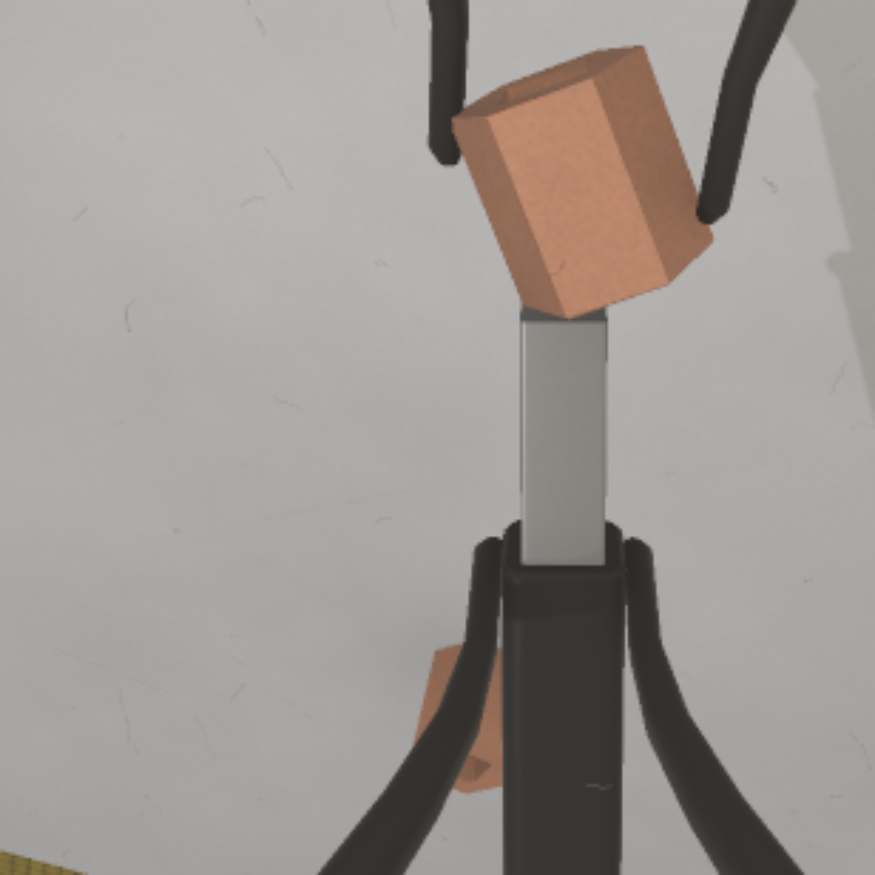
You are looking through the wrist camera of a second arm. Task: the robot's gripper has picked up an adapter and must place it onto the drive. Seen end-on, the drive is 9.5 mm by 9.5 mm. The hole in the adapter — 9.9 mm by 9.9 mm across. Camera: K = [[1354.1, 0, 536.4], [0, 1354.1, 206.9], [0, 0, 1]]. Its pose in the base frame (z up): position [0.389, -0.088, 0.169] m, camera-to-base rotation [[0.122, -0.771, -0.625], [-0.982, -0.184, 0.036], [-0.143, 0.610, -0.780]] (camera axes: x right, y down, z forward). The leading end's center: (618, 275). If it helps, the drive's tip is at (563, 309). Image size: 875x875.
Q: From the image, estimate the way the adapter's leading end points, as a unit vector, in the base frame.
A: [-0.79, -0.51, 0.33]
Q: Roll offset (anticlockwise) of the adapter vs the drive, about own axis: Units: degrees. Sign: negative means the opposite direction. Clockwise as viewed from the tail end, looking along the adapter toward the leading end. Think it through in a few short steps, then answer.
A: Across its leading end, its midline runs from (530, 305) to (709, 243)
Matched to the drive, that would run from (529, 307) to (708, 242)
So it's rolled about 2° clockwise
So: -2
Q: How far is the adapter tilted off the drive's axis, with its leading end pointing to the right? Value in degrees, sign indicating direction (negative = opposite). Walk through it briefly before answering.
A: Leading end at (618, 275)
20 mm back along its center line: (554, 106)
If it were straight, that would be at (620, 94)
The difference has a component of 66.8 px to the left
At about 9.4 px/mm, that's 66.8 / 9.4 = 7.1 mm
Its tail end leans asin(7.1 / 20) = 21° that way, so its leading end points to the right
So: 21
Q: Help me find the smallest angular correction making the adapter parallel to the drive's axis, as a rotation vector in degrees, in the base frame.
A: [-9, 1, -19]
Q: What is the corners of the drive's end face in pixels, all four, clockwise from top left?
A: (522, 295), (605, 296), (607, 323), (519, 322)
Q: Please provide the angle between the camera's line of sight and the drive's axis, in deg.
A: 72 degrees
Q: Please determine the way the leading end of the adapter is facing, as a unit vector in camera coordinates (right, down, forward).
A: [0.36, 0.91, 0.22]
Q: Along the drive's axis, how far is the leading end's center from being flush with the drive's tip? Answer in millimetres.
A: 4.0 mm
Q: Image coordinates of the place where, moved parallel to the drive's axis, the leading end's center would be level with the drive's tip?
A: (618, 309)
